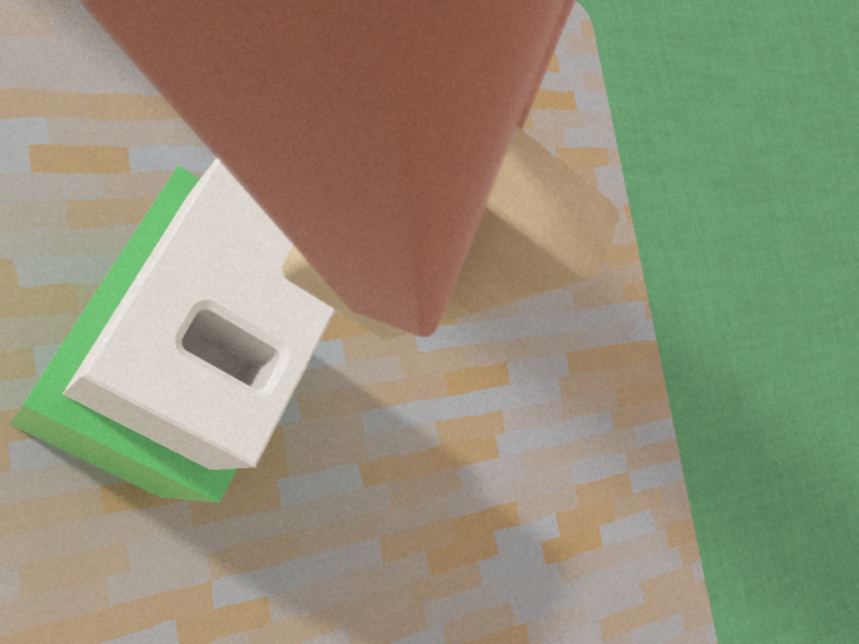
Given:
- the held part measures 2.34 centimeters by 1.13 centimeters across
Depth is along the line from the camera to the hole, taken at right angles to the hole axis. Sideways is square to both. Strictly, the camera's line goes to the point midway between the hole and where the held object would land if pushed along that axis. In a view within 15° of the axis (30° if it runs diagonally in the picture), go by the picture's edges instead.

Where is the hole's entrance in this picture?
(234, 348)
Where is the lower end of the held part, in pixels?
(348, 283)
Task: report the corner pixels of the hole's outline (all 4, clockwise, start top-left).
(203, 303), (285, 351), (264, 392), (179, 344)
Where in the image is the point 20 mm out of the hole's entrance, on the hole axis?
(258, 336)
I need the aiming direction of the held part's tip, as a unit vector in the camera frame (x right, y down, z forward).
[-0.49, 0.15, 0.86]
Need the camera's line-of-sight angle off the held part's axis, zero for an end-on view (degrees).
26.7
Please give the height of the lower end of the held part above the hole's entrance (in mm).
74.4
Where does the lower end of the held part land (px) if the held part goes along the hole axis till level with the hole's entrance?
(231, 345)
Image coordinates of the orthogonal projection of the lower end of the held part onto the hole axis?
(352, 288)
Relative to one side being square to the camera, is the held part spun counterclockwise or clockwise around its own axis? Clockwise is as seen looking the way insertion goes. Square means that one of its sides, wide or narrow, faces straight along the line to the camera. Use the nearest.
Counterclockwise
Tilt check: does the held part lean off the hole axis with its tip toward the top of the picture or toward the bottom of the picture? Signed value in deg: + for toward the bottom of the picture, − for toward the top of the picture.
-1.0
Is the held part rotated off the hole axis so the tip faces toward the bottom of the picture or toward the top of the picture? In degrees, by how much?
1.0° up
